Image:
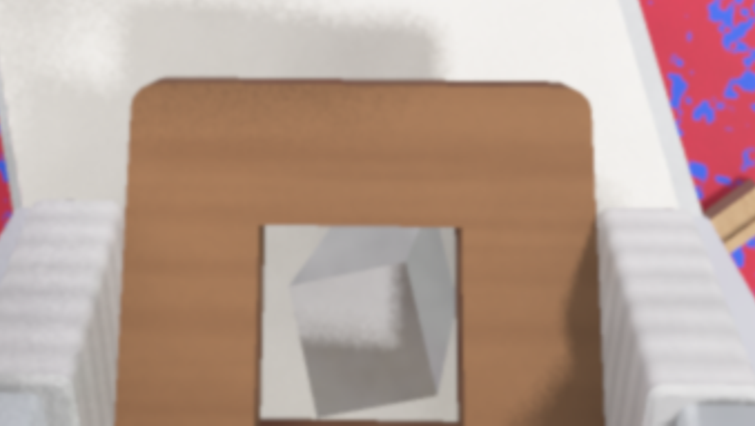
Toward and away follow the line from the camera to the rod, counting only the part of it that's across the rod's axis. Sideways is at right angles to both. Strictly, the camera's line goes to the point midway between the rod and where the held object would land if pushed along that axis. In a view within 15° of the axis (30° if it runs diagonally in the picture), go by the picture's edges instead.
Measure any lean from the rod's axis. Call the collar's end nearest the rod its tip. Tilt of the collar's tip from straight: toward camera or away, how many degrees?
Away, 6°

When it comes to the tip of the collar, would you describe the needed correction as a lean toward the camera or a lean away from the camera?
Toward

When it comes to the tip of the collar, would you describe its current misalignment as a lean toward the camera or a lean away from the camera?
Away

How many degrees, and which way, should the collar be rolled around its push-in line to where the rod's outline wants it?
14° counterclockwise.

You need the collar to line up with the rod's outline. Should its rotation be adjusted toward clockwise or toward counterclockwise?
It should be adjusted toward counterclockwise.

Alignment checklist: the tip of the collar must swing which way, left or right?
right

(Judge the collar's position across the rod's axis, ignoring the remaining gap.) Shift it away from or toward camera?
Away

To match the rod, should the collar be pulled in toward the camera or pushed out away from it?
Pushed out
